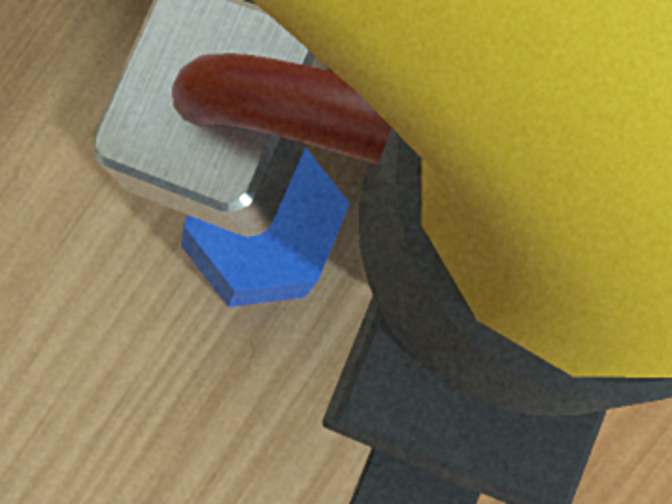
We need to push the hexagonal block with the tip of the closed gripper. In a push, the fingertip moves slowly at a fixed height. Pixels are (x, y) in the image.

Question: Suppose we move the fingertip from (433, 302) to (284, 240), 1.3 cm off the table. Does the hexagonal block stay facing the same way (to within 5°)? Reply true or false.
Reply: true
